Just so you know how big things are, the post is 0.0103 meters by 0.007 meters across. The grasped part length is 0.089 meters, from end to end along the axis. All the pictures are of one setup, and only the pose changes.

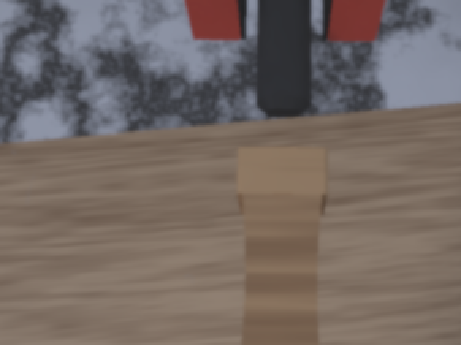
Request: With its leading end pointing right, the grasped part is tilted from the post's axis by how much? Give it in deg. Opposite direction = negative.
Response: 0
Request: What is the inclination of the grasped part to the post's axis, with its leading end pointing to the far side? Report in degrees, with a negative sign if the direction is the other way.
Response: 0
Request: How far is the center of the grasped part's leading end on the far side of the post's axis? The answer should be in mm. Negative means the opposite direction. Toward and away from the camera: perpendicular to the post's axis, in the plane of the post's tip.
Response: 0.0
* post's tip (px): (283, 113)
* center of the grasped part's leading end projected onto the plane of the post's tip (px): (283, 113)
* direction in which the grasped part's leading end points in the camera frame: [0.01, -0.99, 0.15]

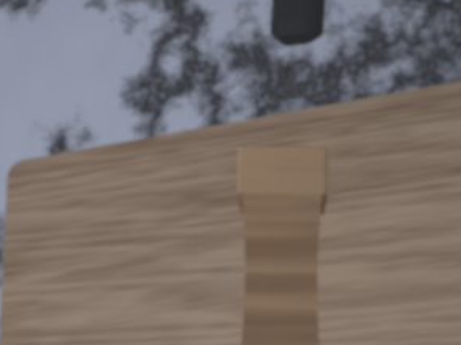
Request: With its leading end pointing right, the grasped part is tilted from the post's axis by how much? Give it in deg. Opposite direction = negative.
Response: -3
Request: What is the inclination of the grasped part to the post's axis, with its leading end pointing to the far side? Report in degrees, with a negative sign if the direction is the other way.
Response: 0
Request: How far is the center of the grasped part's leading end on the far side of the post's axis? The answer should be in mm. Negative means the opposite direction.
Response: -1.7
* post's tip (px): (296, 39)
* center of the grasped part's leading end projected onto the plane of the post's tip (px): (291, 33)
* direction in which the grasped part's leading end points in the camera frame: [0.01, -0.99, 0.15]

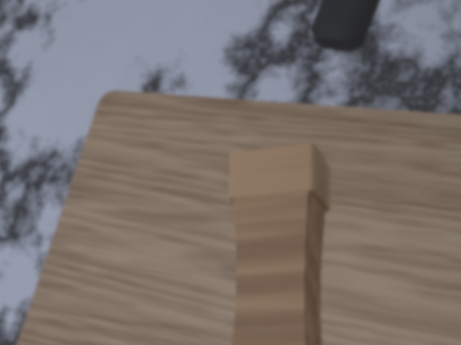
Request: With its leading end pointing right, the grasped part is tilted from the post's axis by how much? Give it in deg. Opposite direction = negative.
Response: -19
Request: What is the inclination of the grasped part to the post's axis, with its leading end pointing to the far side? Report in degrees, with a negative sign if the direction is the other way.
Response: 5
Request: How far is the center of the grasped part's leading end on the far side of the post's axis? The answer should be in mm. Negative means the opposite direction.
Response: 3.8
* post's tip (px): (333, 44)
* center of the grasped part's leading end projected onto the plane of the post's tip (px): (323, 51)
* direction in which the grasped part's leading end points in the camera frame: [0.01, -0.99, 0.15]
